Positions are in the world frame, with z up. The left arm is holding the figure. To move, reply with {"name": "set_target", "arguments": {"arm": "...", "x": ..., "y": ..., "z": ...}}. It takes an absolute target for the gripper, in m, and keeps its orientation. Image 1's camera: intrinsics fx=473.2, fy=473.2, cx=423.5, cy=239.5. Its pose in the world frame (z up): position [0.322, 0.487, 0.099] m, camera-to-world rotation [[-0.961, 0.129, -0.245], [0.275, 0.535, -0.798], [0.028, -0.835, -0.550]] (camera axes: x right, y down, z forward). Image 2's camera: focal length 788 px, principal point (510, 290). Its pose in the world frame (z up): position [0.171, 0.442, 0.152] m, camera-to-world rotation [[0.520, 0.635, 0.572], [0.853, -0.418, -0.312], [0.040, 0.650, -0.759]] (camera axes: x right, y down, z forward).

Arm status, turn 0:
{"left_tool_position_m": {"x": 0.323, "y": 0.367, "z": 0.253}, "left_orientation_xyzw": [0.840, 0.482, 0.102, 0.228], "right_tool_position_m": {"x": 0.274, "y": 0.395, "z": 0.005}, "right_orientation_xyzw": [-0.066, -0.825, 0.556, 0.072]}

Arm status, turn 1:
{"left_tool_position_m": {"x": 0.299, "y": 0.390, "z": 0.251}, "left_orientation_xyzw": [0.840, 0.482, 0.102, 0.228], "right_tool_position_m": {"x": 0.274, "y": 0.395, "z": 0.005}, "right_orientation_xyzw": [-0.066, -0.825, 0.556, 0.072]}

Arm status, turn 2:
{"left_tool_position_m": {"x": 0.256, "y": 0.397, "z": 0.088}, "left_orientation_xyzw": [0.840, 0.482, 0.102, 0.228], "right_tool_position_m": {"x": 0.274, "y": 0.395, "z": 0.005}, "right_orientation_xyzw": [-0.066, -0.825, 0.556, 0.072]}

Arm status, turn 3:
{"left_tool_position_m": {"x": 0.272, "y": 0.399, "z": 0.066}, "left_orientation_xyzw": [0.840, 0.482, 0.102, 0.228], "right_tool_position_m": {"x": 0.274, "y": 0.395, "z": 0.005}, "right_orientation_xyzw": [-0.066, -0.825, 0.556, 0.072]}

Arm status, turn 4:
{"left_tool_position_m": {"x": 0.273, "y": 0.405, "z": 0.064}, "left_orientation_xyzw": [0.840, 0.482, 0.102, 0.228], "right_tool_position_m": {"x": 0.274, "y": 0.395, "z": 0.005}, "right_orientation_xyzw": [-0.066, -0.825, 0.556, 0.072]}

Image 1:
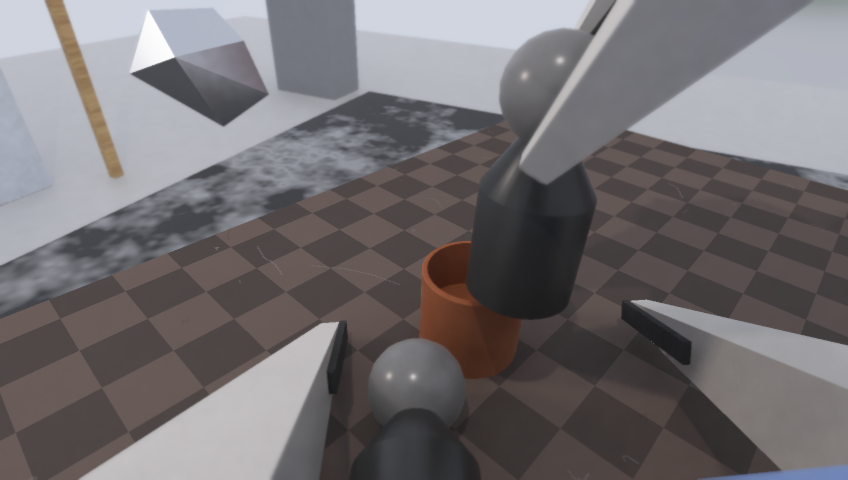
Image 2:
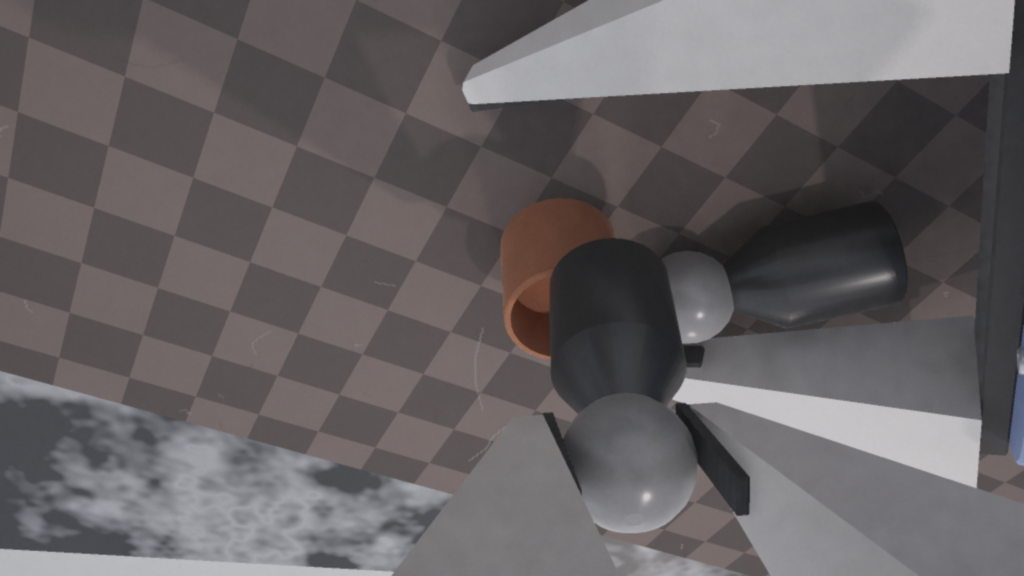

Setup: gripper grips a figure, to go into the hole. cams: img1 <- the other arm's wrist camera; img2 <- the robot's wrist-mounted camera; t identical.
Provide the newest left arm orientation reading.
[0.840, 0.482, 0.102, 0.228]

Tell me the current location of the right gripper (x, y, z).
{"x": 0.274, "y": 0.395, "z": 0.005}

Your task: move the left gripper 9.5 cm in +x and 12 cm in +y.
{"name": "set_target", "arguments": {"arm": "left", "x": 0.368, "y": 0.525, "z": 0.064}}

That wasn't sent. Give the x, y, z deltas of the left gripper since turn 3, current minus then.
{"x": 0.001, "y": 0.006, "z": -0.002}
